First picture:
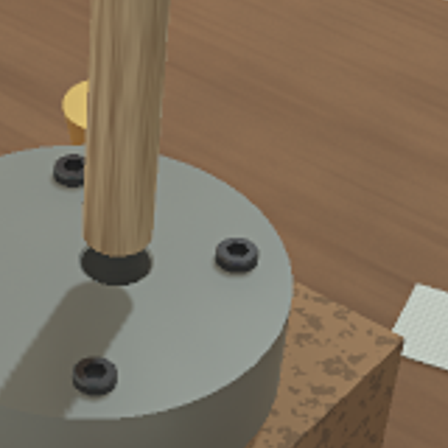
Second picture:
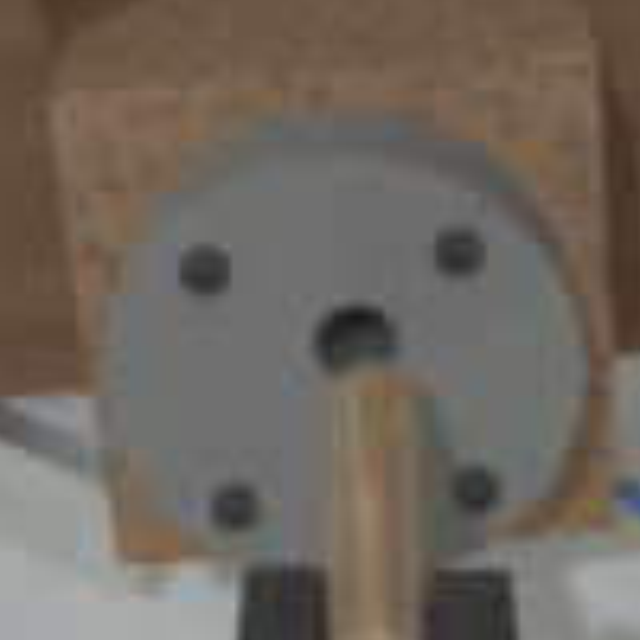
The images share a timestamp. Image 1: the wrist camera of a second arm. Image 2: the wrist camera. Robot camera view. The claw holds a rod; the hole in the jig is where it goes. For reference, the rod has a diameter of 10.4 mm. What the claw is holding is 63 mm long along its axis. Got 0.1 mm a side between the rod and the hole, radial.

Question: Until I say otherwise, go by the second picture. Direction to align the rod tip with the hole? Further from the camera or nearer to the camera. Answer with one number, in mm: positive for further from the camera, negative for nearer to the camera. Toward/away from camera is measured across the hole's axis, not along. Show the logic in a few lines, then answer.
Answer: The second picture: tip at (377, 394), hole at (357, 345)
The first picture: tip at (117, 237), hole at (116, 260)
Let g be the gap along the axis, d the offset away from the second picture's camera, and s the offset to the right in the second picture
s ≈ 2.5 mm
In the second picture it looks 6.1 mm out along the axis: 0.43 g + 0.9 d - 0.01 s = 6.1
In the first picture it looks 3.5 mm out along the axis: 0.74 g - 0.5 d - 0.44 s = 3.5
Solving: g = 8.2 mm, d = 2.9 mm
=> -2.9
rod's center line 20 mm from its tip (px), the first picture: (123, 131)
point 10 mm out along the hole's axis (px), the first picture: (118, 211)
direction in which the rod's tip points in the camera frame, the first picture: [0.09, 0.71, 0.69]
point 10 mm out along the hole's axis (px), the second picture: (356, 379)
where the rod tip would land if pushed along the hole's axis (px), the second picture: (377, 365)
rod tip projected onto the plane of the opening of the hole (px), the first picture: (114, 277)
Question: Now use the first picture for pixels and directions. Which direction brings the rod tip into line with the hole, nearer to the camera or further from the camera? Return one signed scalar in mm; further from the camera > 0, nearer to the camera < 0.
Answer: 3.9
